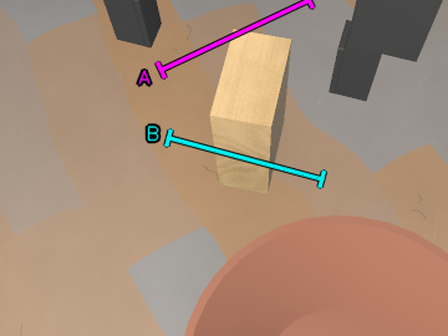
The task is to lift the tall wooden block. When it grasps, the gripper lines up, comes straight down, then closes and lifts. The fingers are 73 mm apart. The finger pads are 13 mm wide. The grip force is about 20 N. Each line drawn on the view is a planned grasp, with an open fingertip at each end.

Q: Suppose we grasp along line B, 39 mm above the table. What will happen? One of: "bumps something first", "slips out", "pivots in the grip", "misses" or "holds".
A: holds
